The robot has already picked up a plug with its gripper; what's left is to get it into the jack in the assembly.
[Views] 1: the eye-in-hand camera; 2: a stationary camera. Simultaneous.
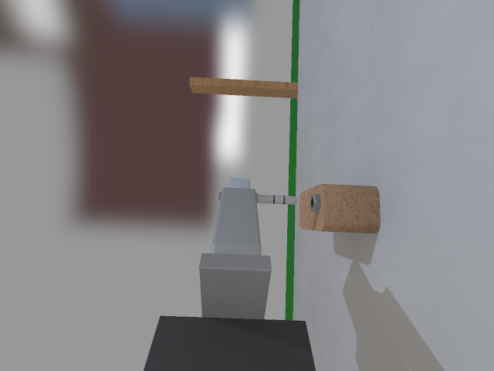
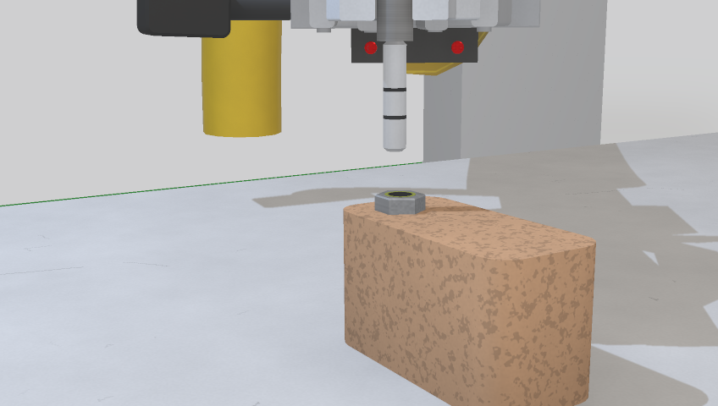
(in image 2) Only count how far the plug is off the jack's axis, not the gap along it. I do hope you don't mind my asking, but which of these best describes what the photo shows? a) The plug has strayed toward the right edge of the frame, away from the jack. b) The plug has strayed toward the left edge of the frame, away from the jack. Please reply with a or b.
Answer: b
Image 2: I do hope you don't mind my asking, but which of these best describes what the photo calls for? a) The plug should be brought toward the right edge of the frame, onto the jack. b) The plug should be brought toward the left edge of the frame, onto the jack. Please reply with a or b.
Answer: a
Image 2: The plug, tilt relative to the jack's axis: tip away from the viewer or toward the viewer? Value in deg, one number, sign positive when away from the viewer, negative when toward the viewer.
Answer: 0
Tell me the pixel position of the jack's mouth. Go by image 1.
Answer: (312, 202)
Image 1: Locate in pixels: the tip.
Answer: (296, 200)
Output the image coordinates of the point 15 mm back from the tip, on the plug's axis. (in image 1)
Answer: (276, 199)
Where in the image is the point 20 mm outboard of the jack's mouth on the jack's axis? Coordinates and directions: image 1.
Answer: (285, 201)
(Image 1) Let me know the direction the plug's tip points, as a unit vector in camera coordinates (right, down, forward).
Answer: [1.00, 0.04, 0.02]
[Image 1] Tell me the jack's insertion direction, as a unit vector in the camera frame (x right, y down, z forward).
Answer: [1.00, 0.04, 0.02]
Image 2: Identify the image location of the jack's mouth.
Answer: (400, 194)
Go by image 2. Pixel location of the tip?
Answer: (394, 150)
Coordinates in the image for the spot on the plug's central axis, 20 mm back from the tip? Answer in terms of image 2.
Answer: (394, 78)
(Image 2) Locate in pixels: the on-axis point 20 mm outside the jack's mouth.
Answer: (400, 123)
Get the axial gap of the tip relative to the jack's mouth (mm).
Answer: 12.3
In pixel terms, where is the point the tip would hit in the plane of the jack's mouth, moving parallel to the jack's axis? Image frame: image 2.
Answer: (394, 194)
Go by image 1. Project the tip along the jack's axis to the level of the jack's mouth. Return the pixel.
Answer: (312, 201)
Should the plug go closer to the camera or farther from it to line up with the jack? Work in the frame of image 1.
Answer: Farther
